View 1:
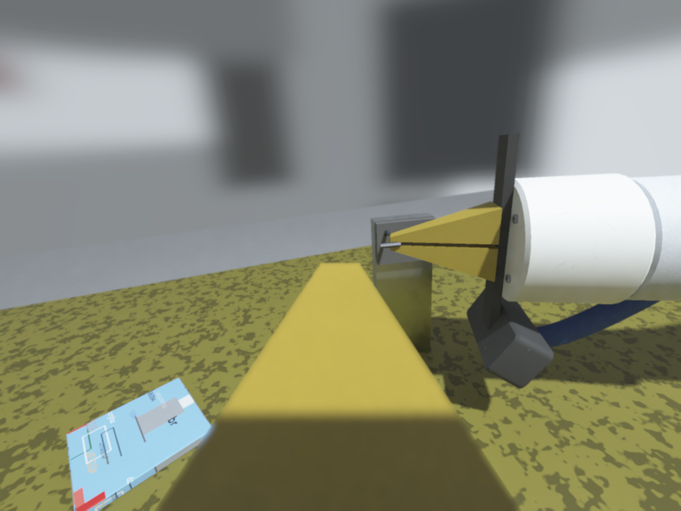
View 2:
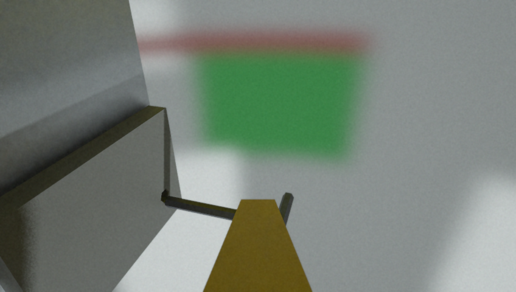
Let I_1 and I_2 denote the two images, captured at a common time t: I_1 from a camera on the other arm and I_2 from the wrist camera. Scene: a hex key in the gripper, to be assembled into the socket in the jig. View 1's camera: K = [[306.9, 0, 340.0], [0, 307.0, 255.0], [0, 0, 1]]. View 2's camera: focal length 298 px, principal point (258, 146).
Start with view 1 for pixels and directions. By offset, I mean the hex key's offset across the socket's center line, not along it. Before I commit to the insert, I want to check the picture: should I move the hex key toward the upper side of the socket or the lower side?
Move it toward the lower side in the picture.

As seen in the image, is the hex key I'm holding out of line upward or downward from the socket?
upward
